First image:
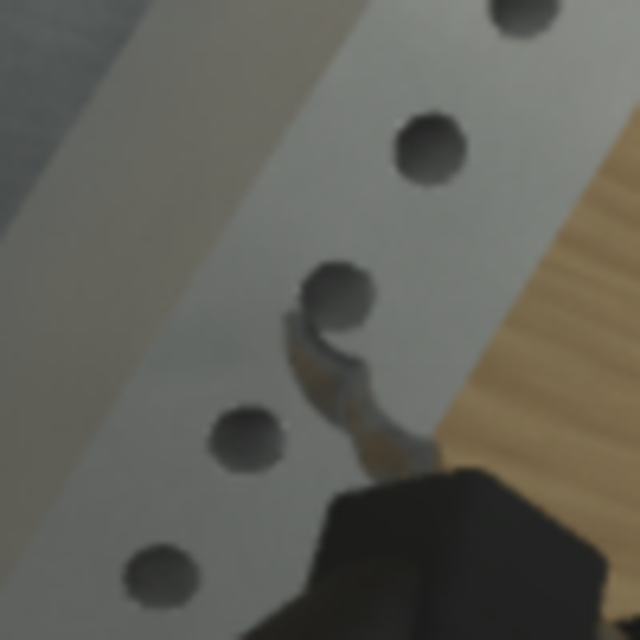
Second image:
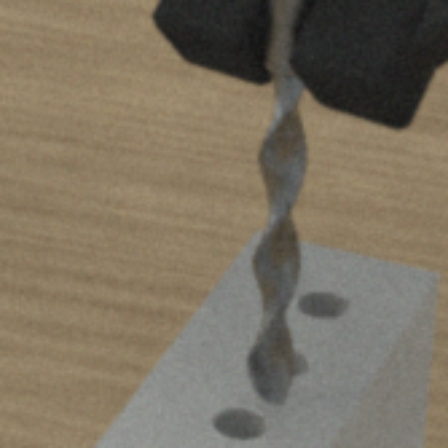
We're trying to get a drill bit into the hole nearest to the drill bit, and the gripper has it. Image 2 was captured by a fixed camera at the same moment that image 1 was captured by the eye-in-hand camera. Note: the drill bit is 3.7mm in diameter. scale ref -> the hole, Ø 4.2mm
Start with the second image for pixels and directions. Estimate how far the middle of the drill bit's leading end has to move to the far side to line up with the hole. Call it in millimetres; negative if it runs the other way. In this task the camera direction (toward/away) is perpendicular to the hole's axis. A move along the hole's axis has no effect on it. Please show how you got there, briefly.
The second image: leading end at x=268, y=392, hole at x=241, y=423
The first image: leading end at x=303, y=339, hole at x=337, y=298
Let g be the gap along the axis, d the offset away from the second image's camera, and s the offset to the right in the second image
s ≈ 2.0 mm
In the second image it looks 2.5 mm out along the axis: 0.82 g + 0.57 d = 2.5
In the first image it looks -2.8 mm across the axis (right is positive): -0.78 d - 0.62 s = -2.8
Solving: g = 1.7 mm, d = 2.0 mm
Final answer: -2.0
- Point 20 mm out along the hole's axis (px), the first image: x=490, y=466
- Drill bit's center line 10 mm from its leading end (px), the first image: x=371, y=422
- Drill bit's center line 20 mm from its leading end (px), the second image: x=281, y=175
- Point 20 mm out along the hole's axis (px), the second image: x=252, y=206
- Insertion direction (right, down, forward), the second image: [0.01, 0.85, 0.52]
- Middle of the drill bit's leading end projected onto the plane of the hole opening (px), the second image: x=267, y=410
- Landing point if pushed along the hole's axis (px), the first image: x=293, y=326
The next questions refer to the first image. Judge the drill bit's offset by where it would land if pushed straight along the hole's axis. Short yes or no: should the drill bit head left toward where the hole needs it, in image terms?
No
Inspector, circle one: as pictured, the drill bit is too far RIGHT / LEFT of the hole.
Left
